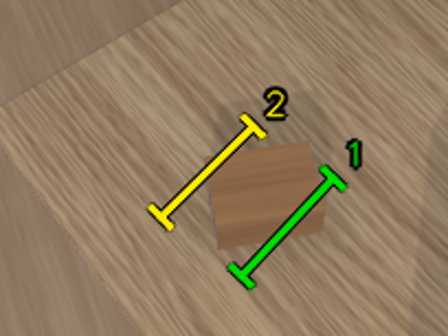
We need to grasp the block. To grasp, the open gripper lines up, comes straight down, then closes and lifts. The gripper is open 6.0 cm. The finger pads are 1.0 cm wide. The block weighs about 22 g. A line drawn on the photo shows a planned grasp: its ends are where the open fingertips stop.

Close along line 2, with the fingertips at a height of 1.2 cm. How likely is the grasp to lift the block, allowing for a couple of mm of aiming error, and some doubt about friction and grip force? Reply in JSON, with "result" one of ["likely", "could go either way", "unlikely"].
{"result": "unlikely"}
